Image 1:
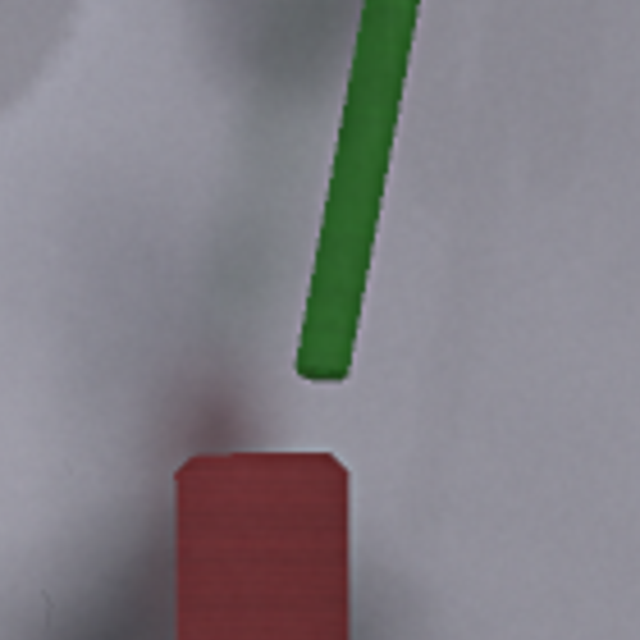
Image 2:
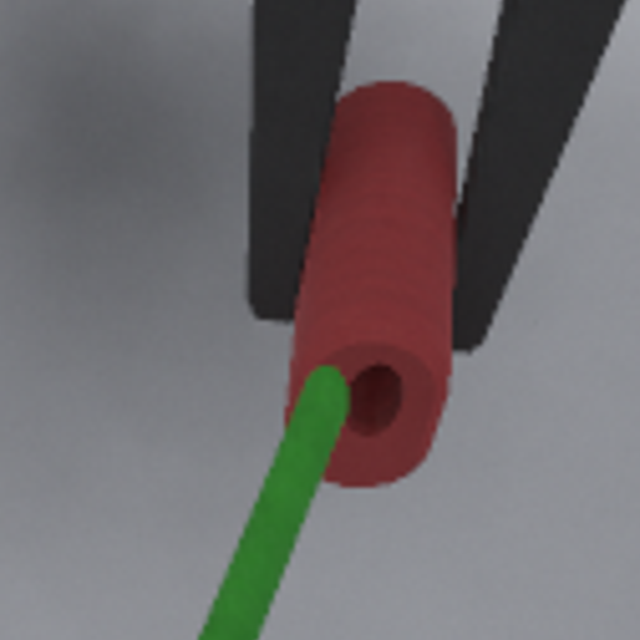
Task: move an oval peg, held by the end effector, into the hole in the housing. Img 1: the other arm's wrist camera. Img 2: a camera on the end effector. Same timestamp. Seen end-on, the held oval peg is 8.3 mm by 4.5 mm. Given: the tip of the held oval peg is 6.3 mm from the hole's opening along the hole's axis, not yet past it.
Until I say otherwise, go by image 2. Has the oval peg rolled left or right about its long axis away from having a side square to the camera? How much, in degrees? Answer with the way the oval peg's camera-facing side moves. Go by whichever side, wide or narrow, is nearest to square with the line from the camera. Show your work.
Across its leading end, its midline runs from x=309, y=393 to x=344, y=400
Square to the camera, that would run from x=309, y=390 to x=343, y=403
So it's rolled about 12° left
=> 12 degrees left
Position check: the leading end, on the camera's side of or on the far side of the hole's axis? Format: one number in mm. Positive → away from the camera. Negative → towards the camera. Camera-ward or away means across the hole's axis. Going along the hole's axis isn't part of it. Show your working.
Image 2: leading end at x=326, y=396, hole at x=372, y=400
Image 1: leading end at x=320, y=378, hole at x=256, y=456
Let g be the gap along the axis, d the offset away from image 2's camera, and s the offset to the right in image 2
s ≈ -4.4 mm
In image 2 it looks -0.2 mm out along the axis: 0.66 g + 0.75 d + 0.01 s = -0.2
In image 1 it looks 6.5 mm out along the axis: 1.0 g - 0.04 d + 0.01 s = 6.5
Solving: g = 6.3 mm, d = -5.8 mm
=> -5.8
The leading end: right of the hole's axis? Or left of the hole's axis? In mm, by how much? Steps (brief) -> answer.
Leading end at x=326, y=396, hole at x=372, y=400
Gap along the axis ≈ 6.3 mm
Pushed straight in, it lands at x=330, y=353
Its miss has a component of 45.8 px left
Scale that way ≈ 10.36 px/mm
Offset = 45.8 / 10.36 = 4.4 mm
=> 4.4 mm left
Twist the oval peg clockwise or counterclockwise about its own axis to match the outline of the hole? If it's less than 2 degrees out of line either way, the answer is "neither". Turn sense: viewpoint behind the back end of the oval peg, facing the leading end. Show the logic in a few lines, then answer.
Across its leading end, its midline runs from x=309, y=393 to x=344, y=400
Matched to the hole, that would run from x=309, y=391 to x=344, y=402
So it's rolled about 7° counterclockwise
=> Clockwise
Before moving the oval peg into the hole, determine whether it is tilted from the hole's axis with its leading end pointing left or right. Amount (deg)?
11 degrees right
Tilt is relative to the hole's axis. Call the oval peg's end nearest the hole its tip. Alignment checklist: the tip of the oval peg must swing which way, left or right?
left
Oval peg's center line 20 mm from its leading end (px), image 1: x=364, y=142
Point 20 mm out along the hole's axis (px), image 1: x=254, y=224
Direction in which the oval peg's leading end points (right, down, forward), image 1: [-0.18, 0.98, 0.06]
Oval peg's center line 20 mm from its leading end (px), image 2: x=270, y=536
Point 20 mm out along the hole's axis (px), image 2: x=363, y=544
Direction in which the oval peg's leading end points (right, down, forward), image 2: [0.34, -0.69, 0.64]
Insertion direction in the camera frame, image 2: [0.15, -0.74, 0.66]
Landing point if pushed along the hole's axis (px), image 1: x=320, y=453
